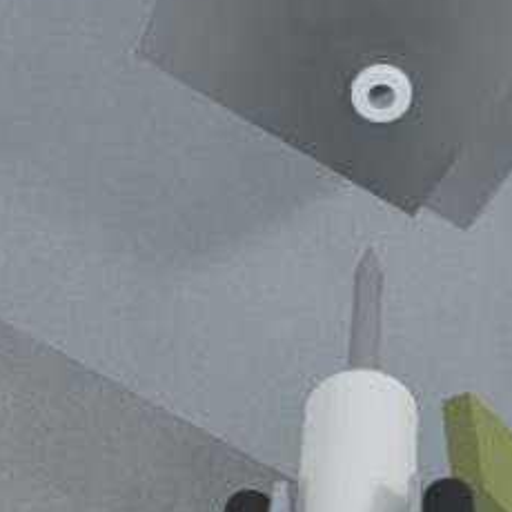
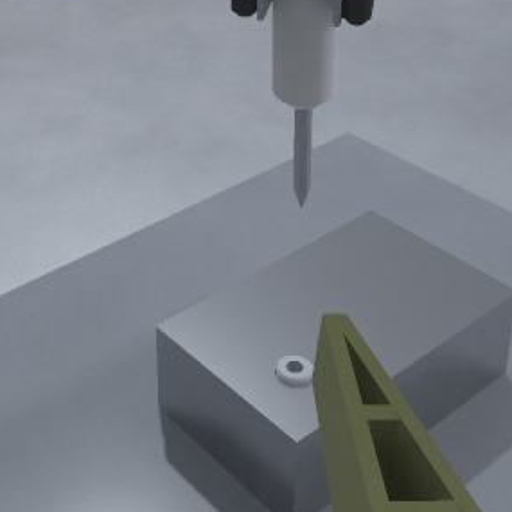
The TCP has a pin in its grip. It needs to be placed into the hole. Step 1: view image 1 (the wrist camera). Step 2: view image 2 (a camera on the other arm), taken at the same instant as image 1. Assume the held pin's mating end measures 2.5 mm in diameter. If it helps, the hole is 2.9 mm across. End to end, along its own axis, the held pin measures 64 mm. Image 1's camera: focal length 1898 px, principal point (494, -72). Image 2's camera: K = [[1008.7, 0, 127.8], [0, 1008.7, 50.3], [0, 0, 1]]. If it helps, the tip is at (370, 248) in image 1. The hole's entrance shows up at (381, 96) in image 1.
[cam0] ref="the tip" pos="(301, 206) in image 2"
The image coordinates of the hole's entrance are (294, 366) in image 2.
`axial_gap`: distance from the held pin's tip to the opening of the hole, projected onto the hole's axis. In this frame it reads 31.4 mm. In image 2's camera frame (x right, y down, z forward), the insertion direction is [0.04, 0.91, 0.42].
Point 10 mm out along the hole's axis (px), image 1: (377, 138)
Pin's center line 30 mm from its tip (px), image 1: (357, 491)
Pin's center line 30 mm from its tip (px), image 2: (304, 36)
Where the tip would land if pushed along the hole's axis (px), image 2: (294, 368)
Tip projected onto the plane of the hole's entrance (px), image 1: (382, 100)
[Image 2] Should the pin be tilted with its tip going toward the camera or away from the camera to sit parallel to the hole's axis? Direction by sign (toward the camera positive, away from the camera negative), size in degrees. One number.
7
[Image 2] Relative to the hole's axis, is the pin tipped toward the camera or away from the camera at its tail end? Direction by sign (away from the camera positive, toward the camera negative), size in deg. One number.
-7
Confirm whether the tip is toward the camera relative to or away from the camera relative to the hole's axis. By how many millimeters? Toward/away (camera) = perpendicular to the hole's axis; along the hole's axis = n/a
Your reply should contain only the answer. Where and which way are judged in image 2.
Toward, 0.5 mm
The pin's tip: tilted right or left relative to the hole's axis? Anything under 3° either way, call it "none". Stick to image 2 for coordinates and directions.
none
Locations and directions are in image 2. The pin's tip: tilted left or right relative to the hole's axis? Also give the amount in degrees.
Right, 1°
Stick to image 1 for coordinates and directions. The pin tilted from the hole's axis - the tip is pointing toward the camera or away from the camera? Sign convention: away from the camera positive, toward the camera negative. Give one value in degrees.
-7
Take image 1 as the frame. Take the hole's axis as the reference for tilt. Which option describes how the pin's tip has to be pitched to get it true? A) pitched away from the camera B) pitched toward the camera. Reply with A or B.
A
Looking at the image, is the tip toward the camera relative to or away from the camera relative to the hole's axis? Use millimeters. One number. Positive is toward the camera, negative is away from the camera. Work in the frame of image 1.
-0.5
